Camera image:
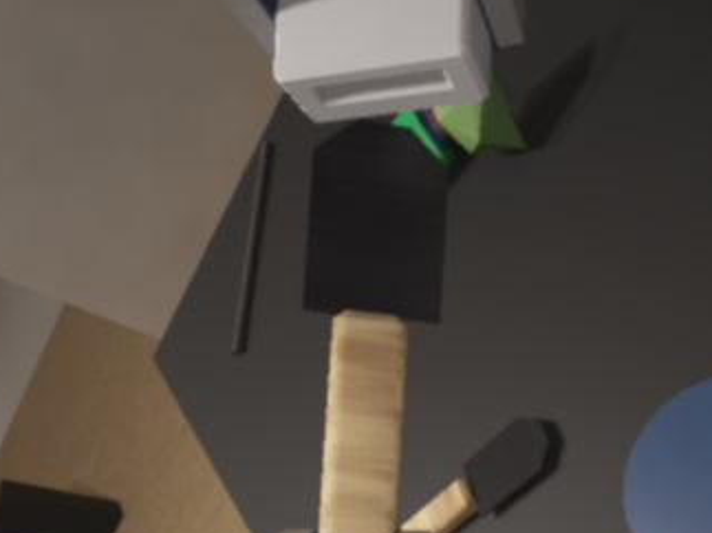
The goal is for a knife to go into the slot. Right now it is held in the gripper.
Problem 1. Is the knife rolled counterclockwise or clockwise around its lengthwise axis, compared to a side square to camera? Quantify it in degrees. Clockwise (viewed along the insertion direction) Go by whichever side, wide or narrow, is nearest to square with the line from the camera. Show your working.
Across its tip, its midline runs from (359, 119) to (411, 128)
Square to the camera, that would run from (358, 117) to (411, 130)
So it's rolled about 7° counterclockwise
=> 7° counterclockwise
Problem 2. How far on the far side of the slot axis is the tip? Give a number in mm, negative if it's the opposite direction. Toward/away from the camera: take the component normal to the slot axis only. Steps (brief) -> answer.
Tip at (385, 123), slot at (380, 88)
Gap along the axis ≈ 11.4 mm
Pushed straight in, it lands at (387, 70)
Its miss has a component of 18.7 px towards the camera
Scale that way ≈ 3.31 px/mm
Offset = 18.7 / 3.31 = 5.6 mm
=> -5.6
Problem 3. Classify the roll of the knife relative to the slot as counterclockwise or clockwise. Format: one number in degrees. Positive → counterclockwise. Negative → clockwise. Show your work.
Across its tip, its midline runs from (359, 119) to (411, 128)
Matched to the slot, that would run from (362, 125) to (408, 121)
So it's rolled about 23° clockwise
=> -23
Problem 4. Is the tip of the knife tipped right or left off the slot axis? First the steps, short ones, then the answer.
Tip at (385, 123)
50 mm back along its center line: (370, 362)
If it were straight, that would be at (377, 361)
The difference has a component of 7.2 px left
At about 5.16 px/mm, that's 7.2 / 5.16 = 1.4 mm
Its rear end leans asin(1.4 / 50) = 2° that way, so its tip points right
=> right
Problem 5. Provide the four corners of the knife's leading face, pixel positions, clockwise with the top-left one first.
(358, 118), (411, 127), (411, 129), (359, 120)
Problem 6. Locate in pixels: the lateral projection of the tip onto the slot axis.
(378, 139)
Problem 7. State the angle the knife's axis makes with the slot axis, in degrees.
2
